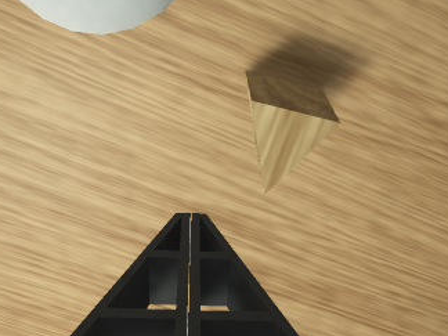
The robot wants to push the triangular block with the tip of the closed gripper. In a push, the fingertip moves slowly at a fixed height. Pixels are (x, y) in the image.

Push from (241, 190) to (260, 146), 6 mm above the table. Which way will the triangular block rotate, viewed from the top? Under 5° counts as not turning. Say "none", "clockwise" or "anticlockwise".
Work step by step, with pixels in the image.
In the image, it goes mostly up.
The center of mass is at (279, 122). Projected to the push's height, it's at (276, 112).
The push's line passes through the center of mass.
Pushing up, through the center of mass, slides it with almost no turn.
Answer: none
